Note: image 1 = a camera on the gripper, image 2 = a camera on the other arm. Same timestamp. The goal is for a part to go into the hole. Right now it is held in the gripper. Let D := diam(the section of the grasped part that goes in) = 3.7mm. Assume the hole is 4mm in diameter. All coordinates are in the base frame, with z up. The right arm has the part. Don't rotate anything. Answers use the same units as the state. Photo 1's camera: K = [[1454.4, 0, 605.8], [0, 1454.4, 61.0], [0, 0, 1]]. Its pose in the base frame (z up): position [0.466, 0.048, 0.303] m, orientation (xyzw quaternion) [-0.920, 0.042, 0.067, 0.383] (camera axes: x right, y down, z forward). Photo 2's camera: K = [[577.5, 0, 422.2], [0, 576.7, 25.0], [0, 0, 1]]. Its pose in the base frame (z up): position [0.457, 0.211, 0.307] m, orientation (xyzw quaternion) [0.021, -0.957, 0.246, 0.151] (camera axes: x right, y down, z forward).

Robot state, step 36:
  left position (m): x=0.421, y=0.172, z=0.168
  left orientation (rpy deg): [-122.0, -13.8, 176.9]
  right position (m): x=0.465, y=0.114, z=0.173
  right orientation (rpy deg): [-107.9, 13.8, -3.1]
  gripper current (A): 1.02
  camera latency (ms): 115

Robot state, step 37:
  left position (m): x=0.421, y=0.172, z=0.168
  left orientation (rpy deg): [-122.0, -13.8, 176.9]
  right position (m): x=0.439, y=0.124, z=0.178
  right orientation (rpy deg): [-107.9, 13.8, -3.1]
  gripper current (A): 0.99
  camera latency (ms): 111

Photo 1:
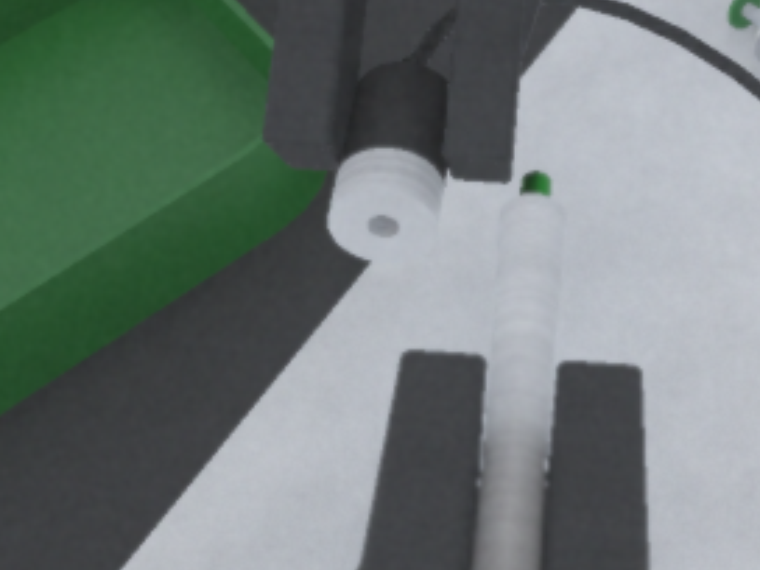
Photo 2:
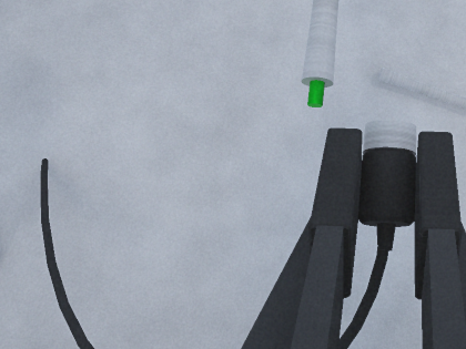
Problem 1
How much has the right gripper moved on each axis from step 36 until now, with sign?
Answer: x=-0.026, y=0.010, z=0.005
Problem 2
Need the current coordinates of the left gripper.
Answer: x=0.421, y=0.172, z=0.168
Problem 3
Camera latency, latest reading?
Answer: 111 ms
